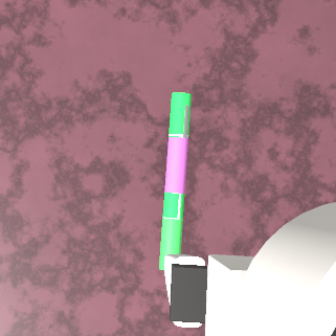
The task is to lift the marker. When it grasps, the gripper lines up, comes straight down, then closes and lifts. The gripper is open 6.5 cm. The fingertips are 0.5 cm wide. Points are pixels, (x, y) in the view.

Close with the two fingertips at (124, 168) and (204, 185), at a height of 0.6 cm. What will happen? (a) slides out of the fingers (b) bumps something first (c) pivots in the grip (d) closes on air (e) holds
e
